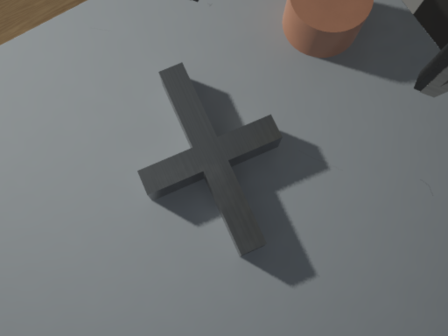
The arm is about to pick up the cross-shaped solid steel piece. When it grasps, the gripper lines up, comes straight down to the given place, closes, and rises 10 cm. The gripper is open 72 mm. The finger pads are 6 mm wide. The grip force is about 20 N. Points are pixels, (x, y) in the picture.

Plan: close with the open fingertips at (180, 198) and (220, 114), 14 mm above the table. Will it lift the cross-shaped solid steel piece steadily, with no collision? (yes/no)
yes
